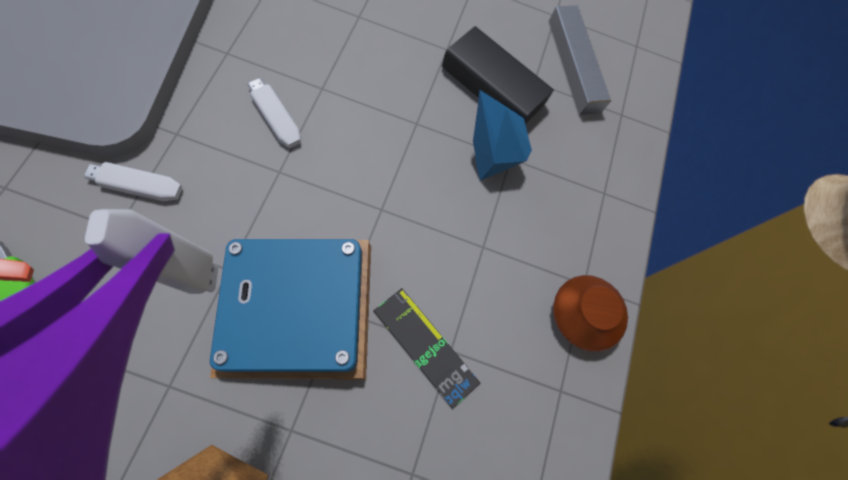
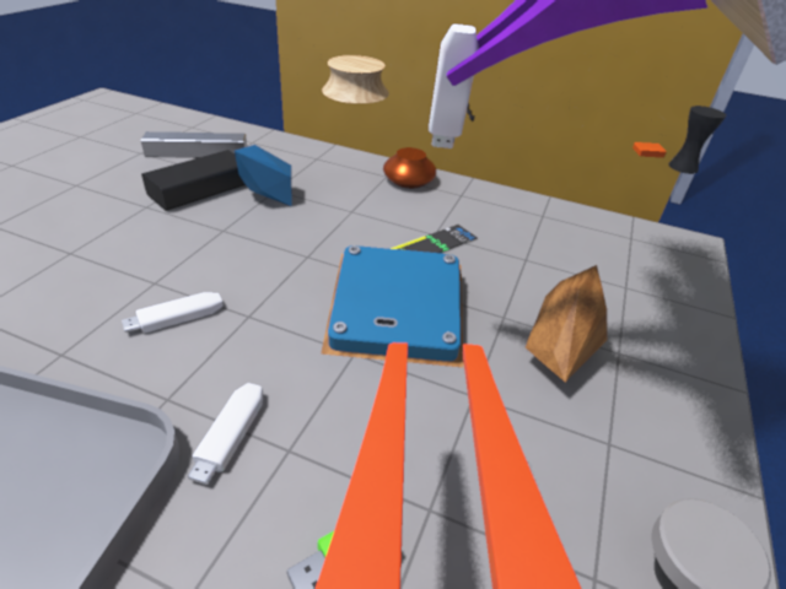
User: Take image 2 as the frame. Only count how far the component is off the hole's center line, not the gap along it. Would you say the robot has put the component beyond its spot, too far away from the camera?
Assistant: Yes
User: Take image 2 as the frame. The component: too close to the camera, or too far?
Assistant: Too far
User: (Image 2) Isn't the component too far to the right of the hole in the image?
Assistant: Yes
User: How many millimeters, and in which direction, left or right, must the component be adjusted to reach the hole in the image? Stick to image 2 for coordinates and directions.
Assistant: 15.7 mm, left
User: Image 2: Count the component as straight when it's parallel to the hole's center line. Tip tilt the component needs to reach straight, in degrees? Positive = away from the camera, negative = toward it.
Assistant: -6.9°
